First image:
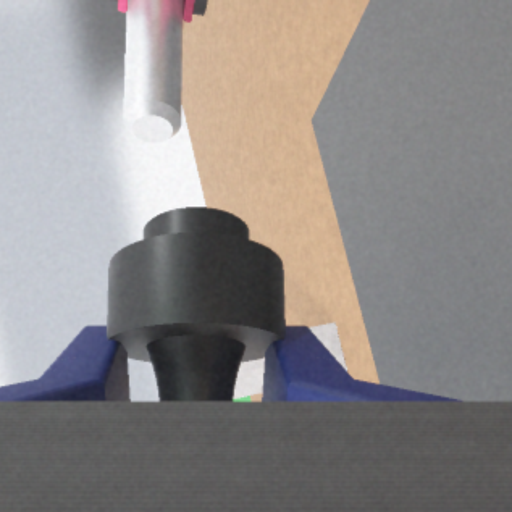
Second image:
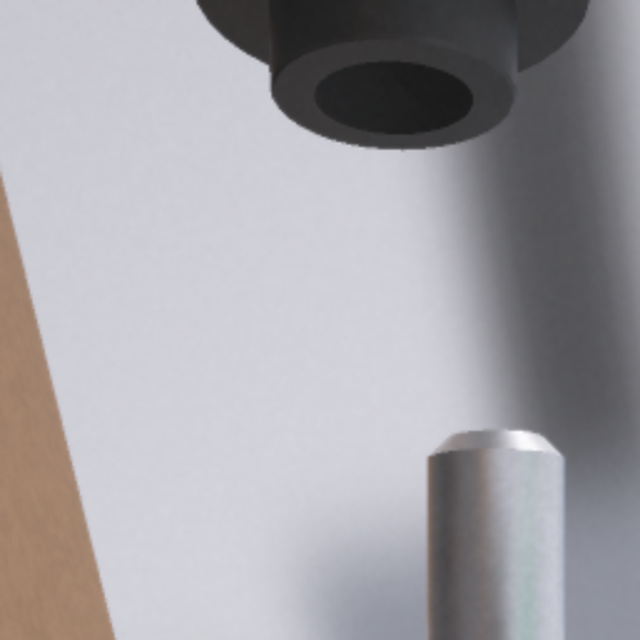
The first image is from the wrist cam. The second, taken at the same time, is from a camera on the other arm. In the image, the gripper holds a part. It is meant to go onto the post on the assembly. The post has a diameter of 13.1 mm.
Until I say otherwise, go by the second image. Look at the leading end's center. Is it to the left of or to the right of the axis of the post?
Left

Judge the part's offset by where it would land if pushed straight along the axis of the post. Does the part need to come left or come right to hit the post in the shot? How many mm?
Right, 9 mm

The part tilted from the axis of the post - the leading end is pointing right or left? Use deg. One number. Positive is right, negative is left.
0.4

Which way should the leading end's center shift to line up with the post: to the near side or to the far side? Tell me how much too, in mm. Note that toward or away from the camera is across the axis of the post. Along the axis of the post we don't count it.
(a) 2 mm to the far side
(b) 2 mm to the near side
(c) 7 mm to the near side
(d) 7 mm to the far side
d

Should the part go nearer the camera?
No
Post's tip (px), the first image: (152, 129)
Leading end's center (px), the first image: (196, 233)
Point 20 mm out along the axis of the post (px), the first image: (150, 212)
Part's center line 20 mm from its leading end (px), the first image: (196, 329)
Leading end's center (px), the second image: (394, 100)
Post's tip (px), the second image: (495, 438)
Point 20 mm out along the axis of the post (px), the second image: (495, 223)
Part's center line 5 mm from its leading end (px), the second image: (393, 41)
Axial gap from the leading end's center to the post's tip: 28 mm
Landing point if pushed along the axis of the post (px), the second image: (395, 423)
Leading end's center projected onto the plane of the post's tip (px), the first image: (197, 110)
